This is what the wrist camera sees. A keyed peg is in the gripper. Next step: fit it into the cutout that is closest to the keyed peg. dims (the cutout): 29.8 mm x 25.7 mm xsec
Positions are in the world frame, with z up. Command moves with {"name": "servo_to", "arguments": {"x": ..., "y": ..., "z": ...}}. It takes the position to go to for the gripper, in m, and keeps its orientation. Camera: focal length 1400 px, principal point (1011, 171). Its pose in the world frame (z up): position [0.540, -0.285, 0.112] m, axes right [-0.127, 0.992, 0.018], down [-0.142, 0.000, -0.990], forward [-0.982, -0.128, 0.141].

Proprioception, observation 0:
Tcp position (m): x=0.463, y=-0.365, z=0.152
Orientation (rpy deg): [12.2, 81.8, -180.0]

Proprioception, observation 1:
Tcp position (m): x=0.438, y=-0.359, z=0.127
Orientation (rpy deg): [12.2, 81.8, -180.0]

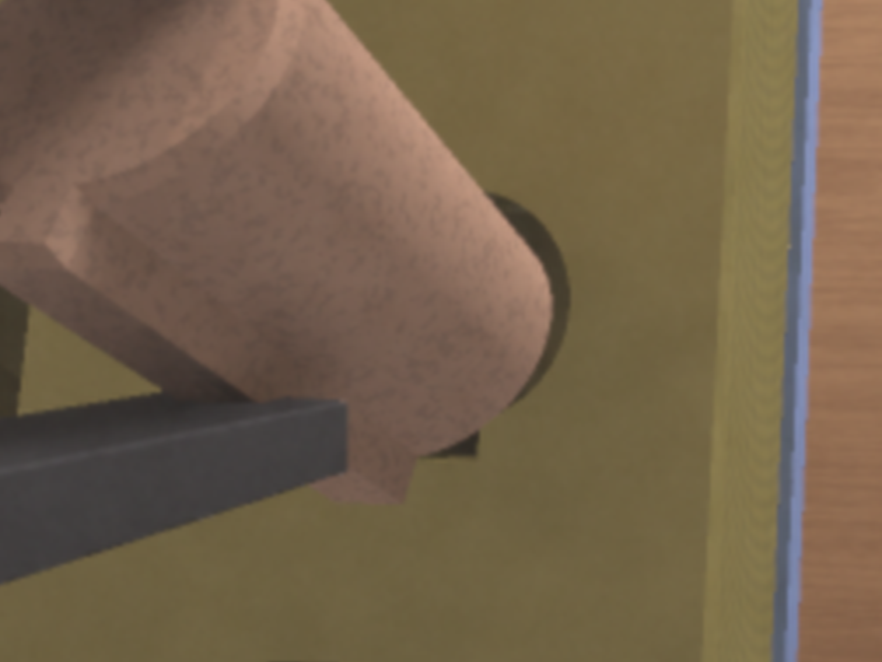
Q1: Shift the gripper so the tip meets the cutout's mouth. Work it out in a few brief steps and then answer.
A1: Now at x=0.438, y=-0.359, z=0.127
Move by x=-0.016, y=-0.006, z=0.004
x: 0.438 - 0.016 = 0.422
y: -0.359 - 0.006 = -0.365
z: 0.127 + 0.004 = 0.131
=> {"name": "servo_to", "arguments": {"x": 0.422, "y": -0.365, "z": 0.131}}
